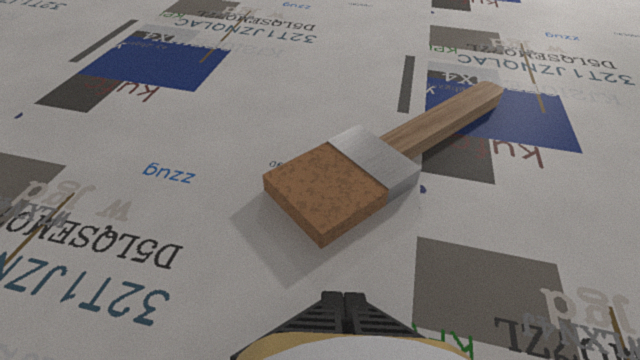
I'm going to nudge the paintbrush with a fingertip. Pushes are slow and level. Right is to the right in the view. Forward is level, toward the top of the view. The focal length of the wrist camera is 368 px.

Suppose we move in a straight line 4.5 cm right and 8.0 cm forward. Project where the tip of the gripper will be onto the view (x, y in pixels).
(416, 171)

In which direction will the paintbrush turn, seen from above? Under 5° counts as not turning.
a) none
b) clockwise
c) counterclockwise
a

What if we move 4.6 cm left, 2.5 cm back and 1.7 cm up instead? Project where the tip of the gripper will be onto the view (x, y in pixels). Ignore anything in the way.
(210, 350)
